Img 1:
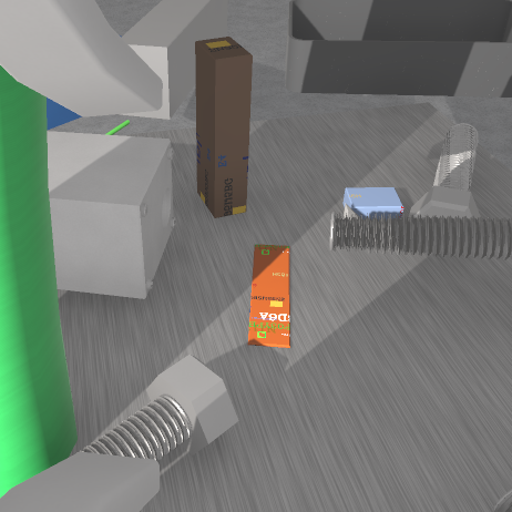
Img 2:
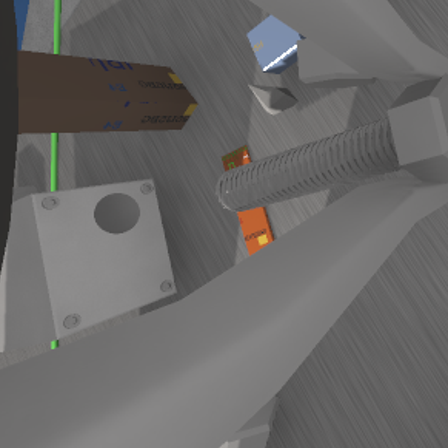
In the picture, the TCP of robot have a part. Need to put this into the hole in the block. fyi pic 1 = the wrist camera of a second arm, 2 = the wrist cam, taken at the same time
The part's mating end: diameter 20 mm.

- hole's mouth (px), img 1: x=166, y=208
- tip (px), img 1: x=330, y=231
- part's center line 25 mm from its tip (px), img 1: x=384, y=233
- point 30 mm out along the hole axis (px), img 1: x=223, y=213
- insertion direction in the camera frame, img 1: [-0.98, -0.10, 0.19]
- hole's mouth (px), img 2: x=117, y=213
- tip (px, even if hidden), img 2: x=236, y=190
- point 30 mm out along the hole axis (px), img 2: x=155, y=199
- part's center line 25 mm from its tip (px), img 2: x=274, y=179
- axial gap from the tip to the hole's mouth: 84.3 mm
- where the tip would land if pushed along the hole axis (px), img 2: x=120, y=230
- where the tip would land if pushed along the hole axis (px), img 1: x=162, y=216
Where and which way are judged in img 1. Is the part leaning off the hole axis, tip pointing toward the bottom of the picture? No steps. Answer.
yes
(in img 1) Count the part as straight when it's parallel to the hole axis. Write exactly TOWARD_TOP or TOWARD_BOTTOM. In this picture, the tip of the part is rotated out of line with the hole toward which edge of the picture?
TOWARD_BOTTOM
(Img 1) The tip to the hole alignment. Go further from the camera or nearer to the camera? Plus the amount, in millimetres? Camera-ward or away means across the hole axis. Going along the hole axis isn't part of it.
7.7 mm further
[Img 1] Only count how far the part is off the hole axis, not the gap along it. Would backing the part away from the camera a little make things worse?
No
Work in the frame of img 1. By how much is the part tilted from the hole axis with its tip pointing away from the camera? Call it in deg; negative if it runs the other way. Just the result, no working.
4
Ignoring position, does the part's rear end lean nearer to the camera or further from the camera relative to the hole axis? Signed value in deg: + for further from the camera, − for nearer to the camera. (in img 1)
-4
